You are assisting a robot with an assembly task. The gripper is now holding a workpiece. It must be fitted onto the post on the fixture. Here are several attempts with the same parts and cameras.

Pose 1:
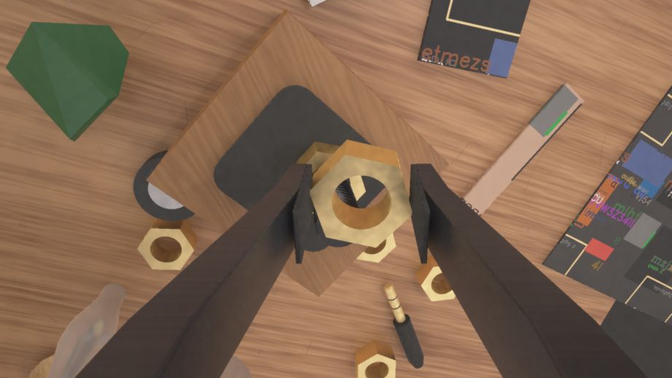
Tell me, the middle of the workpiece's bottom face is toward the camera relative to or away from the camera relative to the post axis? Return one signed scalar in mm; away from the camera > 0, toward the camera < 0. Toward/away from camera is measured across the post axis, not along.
-12.8
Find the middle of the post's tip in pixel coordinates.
x=340, y=226
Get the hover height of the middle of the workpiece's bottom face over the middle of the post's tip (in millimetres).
2.3 mm

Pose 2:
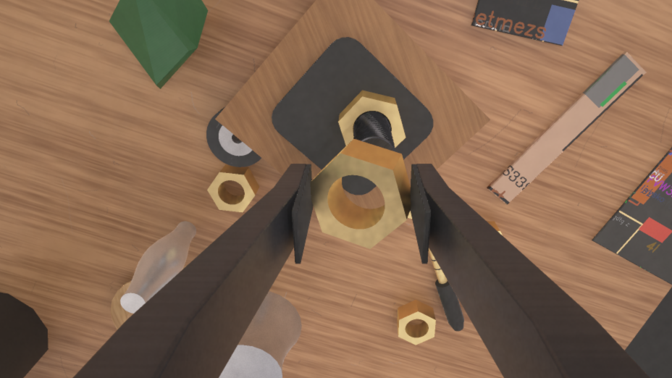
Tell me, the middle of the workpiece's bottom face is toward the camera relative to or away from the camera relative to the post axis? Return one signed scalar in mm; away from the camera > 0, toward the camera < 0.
-0.6
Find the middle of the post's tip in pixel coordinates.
x=374, y=157
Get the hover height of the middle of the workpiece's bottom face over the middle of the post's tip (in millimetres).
25.1 mm

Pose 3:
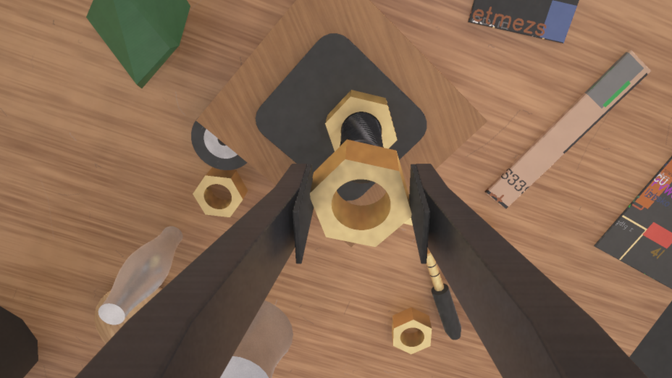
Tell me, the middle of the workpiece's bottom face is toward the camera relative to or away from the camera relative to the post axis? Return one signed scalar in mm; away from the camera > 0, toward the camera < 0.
1.6
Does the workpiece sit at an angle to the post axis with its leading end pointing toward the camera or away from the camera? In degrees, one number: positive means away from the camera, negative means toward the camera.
-6
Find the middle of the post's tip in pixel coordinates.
x=361, y=162
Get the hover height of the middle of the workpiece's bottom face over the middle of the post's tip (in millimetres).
13.0 mm

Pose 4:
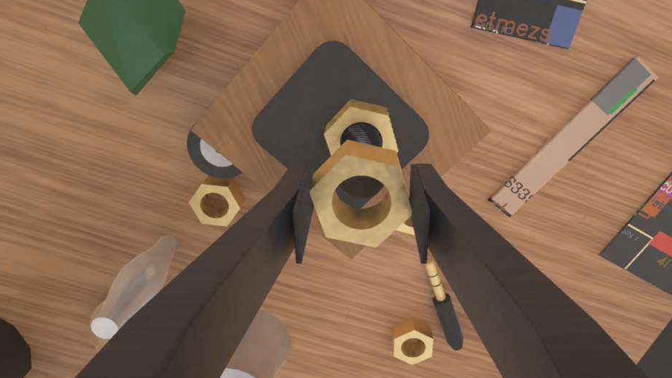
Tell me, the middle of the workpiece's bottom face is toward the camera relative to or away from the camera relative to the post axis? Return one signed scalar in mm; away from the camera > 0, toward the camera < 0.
0.0
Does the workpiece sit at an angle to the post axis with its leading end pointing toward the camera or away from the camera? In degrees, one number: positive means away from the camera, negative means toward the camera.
0
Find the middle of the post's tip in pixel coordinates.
x=361, y=177
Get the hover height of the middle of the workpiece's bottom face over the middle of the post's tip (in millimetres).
5.5 mm
